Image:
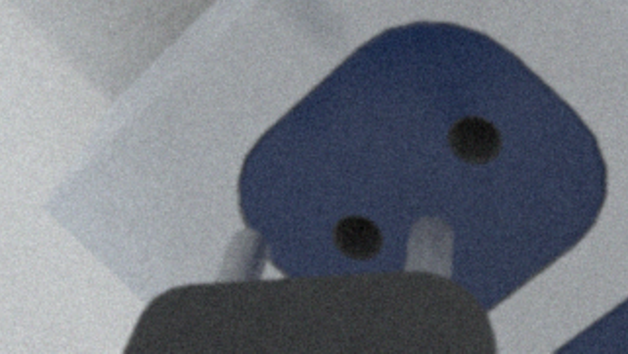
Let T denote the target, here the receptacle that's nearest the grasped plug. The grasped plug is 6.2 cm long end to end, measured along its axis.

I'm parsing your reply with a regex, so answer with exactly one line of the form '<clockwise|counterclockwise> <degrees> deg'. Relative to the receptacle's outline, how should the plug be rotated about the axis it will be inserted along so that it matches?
counterclockwise 37 deg
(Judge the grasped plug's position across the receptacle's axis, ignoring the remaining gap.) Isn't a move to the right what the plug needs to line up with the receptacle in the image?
Yes
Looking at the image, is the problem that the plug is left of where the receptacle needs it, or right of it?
It's left of it.
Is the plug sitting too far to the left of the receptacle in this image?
Yes
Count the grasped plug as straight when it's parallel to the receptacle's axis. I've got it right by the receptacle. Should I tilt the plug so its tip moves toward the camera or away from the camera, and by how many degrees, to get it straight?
Tip toward the camera, 5°
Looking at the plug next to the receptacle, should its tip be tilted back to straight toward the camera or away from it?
Its tip should be tilted back toward the camera.
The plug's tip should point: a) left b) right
b
